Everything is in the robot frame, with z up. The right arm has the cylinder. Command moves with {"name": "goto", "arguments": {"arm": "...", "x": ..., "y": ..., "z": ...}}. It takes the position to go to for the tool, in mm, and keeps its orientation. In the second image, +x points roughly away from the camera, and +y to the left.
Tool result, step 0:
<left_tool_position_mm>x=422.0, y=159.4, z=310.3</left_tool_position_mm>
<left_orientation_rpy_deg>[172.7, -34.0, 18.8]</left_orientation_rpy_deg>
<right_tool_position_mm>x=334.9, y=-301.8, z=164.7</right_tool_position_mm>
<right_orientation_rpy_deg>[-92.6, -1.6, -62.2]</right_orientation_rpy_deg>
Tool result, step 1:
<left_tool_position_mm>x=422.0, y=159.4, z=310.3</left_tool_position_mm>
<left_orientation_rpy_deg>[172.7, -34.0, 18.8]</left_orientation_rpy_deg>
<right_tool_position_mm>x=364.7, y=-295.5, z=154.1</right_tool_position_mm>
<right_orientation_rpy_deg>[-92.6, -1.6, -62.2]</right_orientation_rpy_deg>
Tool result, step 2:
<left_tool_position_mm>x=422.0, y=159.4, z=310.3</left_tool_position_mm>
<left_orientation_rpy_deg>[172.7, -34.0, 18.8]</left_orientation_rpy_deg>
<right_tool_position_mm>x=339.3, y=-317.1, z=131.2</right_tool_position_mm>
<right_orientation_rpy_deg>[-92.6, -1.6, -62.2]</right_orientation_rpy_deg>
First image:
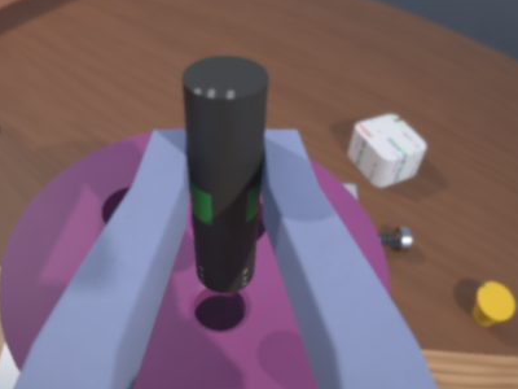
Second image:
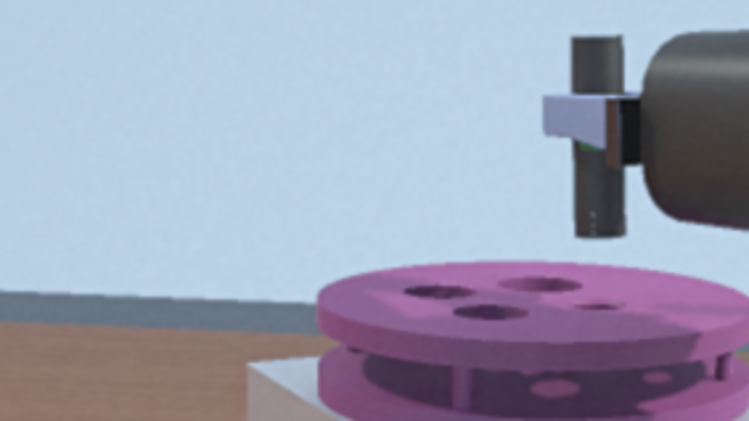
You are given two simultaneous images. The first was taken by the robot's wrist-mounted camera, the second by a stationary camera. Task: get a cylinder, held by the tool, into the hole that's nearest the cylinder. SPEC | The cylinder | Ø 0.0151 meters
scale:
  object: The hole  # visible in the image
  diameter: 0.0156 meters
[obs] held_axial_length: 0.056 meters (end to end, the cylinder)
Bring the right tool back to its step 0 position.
{"name": "goto", "arguments": {"arm": "right", "x": 334.9, "y": -301.8, "z": 164.7}}
